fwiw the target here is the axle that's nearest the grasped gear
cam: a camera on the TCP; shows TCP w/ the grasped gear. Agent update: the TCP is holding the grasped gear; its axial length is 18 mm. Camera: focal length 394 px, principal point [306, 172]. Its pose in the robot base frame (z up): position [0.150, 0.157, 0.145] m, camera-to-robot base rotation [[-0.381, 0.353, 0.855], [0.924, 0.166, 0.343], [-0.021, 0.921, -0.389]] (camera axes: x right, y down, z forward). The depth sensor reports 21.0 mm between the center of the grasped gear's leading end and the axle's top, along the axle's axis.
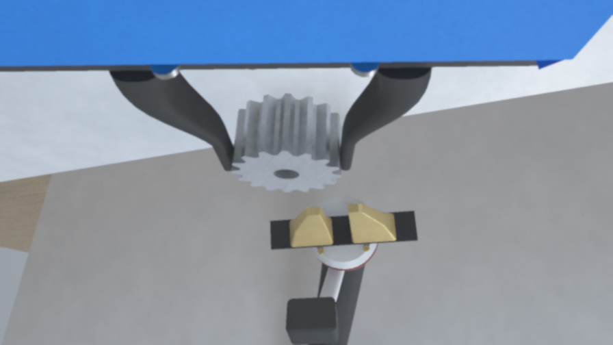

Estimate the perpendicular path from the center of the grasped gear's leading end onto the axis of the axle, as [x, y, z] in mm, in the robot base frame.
[3.4, -13.4, 0.0]
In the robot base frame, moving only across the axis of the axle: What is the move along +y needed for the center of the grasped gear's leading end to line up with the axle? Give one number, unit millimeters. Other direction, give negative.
-13
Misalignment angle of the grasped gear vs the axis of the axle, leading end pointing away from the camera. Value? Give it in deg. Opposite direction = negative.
-0.9
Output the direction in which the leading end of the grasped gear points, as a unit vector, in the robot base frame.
[-0.02, 0.01, -1.00]
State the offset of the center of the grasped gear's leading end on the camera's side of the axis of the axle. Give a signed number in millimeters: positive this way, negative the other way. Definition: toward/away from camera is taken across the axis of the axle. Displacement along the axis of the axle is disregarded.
0
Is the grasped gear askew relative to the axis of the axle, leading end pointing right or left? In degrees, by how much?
right, 0.6°
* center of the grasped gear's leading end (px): [289, 122]
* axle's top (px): [250, 64]
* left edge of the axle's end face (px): [241, 63]
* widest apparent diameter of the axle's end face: 18 px
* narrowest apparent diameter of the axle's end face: 11 px
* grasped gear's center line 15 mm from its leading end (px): [286, 165]
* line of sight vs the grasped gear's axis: 60.8°
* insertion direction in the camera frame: [0.02, -0.92, 0.39]
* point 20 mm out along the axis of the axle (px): [246, 115]
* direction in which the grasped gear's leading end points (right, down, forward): [0.03, -0.93, 0.38]
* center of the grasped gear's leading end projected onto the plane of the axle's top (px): [291, 68]
